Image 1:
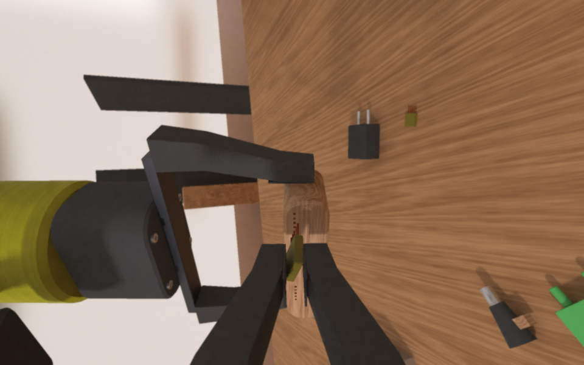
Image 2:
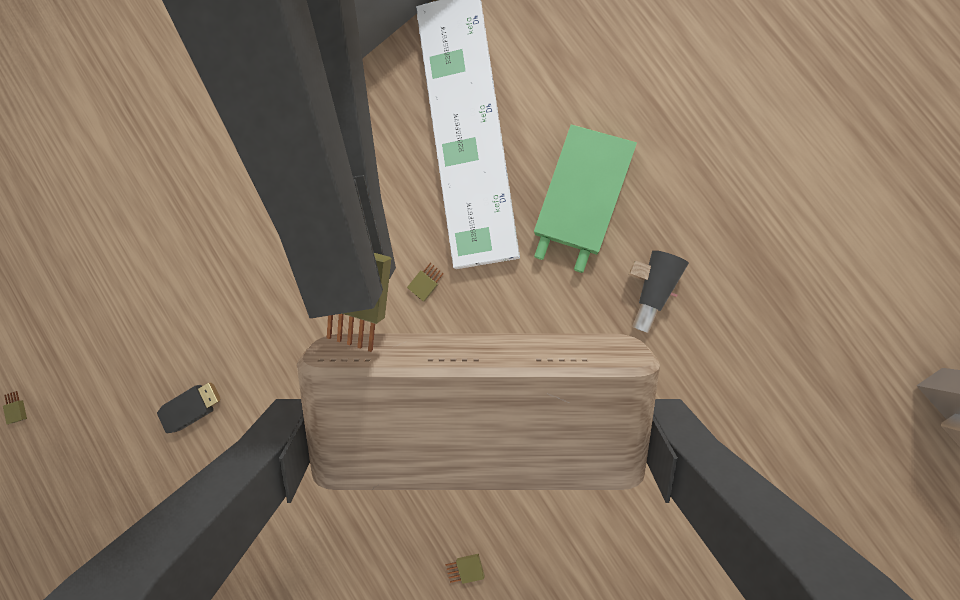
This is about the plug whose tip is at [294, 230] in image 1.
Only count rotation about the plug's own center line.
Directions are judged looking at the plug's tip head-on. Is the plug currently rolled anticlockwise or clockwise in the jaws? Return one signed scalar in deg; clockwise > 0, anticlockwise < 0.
-17
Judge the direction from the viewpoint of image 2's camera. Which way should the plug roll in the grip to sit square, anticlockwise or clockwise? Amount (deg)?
Anticlockwise, 17 deg
